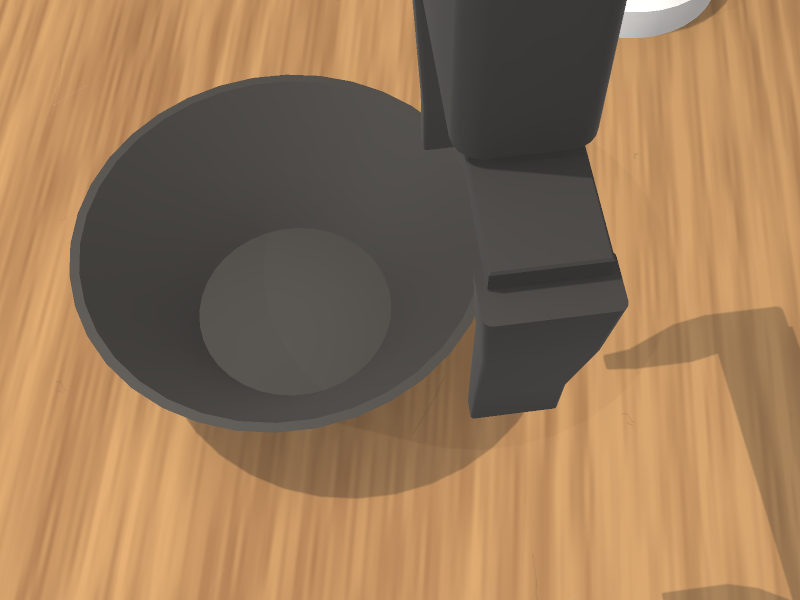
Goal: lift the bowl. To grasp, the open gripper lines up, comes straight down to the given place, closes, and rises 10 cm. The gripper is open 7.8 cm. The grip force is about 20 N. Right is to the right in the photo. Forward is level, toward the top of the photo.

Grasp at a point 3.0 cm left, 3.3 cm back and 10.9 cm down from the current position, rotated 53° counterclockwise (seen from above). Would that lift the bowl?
No
